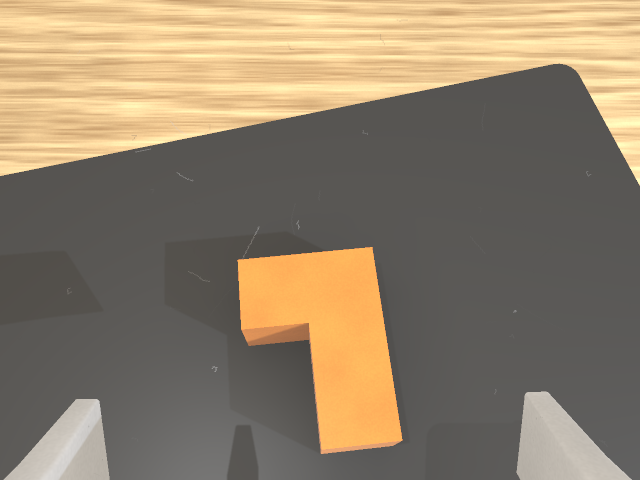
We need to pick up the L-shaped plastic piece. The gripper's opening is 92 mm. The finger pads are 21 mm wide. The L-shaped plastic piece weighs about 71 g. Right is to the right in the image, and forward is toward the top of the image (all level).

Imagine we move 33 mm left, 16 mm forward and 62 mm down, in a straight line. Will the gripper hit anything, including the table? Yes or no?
No

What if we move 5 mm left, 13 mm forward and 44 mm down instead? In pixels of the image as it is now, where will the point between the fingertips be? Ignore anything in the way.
(296, 405)

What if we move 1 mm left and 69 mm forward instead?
(311, 167)

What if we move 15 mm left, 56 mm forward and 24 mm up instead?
(246, 162)

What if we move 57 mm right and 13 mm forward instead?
(559, 377)
